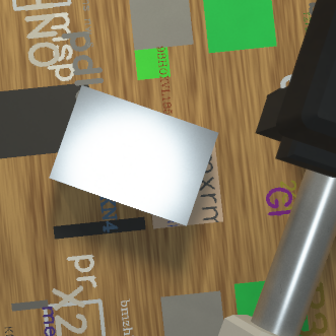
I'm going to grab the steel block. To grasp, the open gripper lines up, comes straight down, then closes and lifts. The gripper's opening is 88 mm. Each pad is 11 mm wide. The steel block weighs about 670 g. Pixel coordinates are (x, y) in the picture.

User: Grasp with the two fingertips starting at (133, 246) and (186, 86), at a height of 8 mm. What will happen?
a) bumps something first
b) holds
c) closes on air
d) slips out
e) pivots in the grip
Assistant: b
